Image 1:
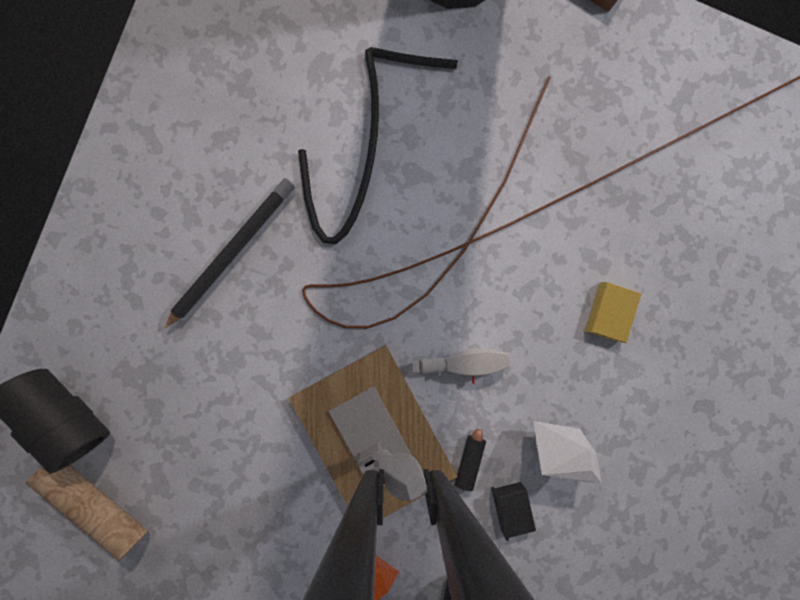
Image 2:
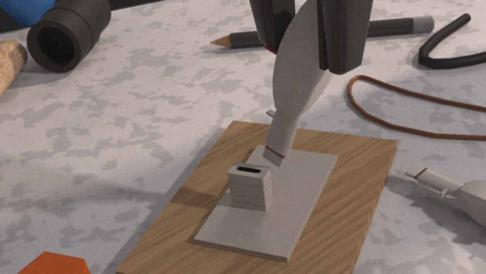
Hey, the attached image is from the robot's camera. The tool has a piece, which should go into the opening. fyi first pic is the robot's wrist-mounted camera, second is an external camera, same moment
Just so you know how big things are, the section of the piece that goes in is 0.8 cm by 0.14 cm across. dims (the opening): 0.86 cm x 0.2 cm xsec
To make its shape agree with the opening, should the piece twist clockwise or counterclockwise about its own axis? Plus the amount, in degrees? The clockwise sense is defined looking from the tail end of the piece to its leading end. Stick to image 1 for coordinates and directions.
counterclockwise, 14°
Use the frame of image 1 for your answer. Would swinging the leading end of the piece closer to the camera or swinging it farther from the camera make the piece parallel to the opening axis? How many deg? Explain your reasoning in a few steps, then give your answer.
Leading end at (377, 451)
50 mm back along its center line: (406, 478)
If it were straight, that would be at (374, 502)
The difference has a component of 21.9 px closer to the camera
At about 2.18 px/mm, that's 21.9 / 2.18 = 10.0 mm
Its tail end leans asin(10.0 / 50) = 12° that way, so its leading end points farther from the camera
Answer: closer, 12°
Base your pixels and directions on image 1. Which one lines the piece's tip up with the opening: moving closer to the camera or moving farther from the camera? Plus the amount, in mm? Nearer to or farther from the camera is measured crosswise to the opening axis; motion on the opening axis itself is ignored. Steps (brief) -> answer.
Image 1: leading end at (377, 451), opening at (370, 462)
Image 2: leading end at (271, 161), opening at (248, 169)
Let g be the gap along the axis, d the offset away from image 1's camera, and s the offset to the right in image 1
s ≈ 3.5 mm
In image 1 it looks -6.1 mm out along the axis: 0.44 g + 0.9 d - 0.02 s = -6.1
In image 2 it looks 2.1 mm out along the axis: 0.83 g - 0.3 d - 0.48 s = 2.1
Solving: g = 1.8 mm, d = -7.6 mm
Answer: farther, 7.6 mm
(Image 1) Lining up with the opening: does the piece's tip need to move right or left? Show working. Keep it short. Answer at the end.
Leading end at (377, 451), opening at (370, 462)
Gap along the axis ≈ 1.8 mm
Pushed straight in, it lands at (377, 450)
Its miss has a component of 5.7 px right
Scale that way ≈ 1.63 px/mm
Offset = 5.7 / 1.63 = 3.5 mm
Answer: left
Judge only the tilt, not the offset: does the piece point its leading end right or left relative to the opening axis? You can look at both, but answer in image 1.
left
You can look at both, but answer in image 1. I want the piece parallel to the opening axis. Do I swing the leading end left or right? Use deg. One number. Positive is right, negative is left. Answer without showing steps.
+16
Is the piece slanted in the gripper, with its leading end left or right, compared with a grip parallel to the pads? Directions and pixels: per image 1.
left
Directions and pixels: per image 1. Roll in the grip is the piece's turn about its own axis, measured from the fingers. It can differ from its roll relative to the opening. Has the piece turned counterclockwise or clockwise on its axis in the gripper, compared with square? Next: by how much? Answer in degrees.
counterclockwise, 17°
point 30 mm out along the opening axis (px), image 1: (368, 491)
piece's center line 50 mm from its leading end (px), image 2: (314, 38)
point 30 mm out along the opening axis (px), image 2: (240, 93)
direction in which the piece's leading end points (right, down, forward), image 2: [-0.23, 0.76, 0.60]
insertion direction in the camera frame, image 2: [0.09, 0.85, 0.52]
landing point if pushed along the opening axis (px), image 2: (272, 165)
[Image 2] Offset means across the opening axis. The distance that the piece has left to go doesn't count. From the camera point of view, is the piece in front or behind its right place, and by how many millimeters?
Behind, 1.2 mm
